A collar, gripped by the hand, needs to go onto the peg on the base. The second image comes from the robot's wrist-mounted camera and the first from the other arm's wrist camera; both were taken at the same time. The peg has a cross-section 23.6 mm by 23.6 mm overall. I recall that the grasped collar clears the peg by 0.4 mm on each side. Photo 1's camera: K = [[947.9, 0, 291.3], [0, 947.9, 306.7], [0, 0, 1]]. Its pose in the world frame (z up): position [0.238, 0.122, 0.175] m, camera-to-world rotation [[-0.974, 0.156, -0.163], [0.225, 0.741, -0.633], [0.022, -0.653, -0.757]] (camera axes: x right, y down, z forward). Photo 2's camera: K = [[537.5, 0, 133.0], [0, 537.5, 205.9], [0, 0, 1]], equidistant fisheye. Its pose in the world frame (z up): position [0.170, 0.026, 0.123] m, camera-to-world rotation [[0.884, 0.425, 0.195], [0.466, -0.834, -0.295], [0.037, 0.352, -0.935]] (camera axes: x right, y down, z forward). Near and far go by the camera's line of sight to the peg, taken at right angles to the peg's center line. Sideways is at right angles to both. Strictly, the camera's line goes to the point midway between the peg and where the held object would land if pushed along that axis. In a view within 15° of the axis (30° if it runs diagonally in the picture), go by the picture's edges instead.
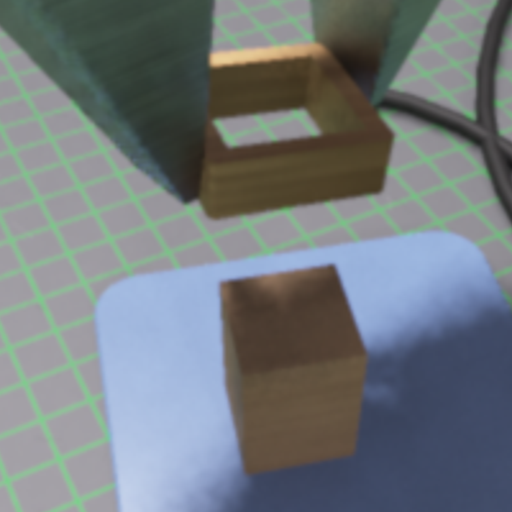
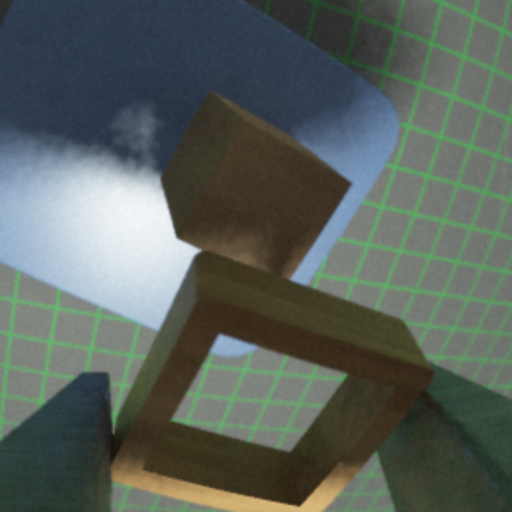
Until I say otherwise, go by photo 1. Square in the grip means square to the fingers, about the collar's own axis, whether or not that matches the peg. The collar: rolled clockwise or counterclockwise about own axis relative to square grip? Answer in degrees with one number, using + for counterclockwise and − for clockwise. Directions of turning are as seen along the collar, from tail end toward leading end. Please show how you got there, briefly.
Across its leading end, its midline runs from (179, 165) to (348, 141)
Square in the fingers, that would run from (195, 183) to (331, 125)
So it's rolled about 21° clockwise
So: -21

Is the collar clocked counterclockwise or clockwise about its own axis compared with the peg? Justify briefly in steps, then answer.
Across its leading end, its midline runs from (179, 165) to (348, 141)
Matched to the peg, that would run from (176, 157) to (353, 148)
So it's rolled about 8° counterclockwise
So: Counterclockwise

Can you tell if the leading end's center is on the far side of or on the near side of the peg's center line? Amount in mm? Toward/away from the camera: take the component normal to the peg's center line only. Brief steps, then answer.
Photo 1: leading end at (267, 153), peg at (291, 316)
Photo 2: leading end at (258, 378), peg at (266, 210)
Let g be the gap along the axis, d the offset away from photo 1's camera, and s the offset to the right in photo 1
s ≈ -4.9 mm
In photo 1 it looks 29.2 mm out along the axis: 0.65 g + 0.76 d + 0.02 s = 29.2
In photo 2 it looks -14.7 mm across the axis (right is positive): -0.98 d - 0.18 s = -14.7
Solving: g = 26.5 mm, d = 15.9 mm
So: Far side, 15.9 mm

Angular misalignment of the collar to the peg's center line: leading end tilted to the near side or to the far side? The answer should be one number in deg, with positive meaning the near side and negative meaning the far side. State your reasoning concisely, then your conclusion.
Leading end at (267, 153)
10 mm back along its center line: (272, 104)
If it were straight, that would be at (267, 107)
The difference has a component of 3.4 px to the far side
At about 3.6 px/mm, that's 3.4 / 3.6 = 0.9 mm
Its tail end leans asin(0.9 / 10) = 5° that way, so its leading end points to the near side
So: 5

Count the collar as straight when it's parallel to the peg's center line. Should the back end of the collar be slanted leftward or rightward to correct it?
It should be slanted leftward.

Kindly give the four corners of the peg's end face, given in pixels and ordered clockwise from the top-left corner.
(218, 281), (335, 263), (367, 354), (241, 376)

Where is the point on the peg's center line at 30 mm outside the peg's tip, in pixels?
(294, 199)

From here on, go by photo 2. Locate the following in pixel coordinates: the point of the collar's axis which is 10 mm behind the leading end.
(265, 427)

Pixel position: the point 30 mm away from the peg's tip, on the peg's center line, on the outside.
(327, 296)

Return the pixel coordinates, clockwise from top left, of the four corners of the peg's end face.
(245, 120), (352, 183), (283, 289), (175, 238)

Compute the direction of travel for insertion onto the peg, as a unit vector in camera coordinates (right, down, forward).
[-0.04, -0.35, 0.94]

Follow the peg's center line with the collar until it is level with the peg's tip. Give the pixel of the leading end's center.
(224, 288)

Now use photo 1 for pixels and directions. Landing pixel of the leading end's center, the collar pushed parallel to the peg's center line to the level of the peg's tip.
(266, 256)
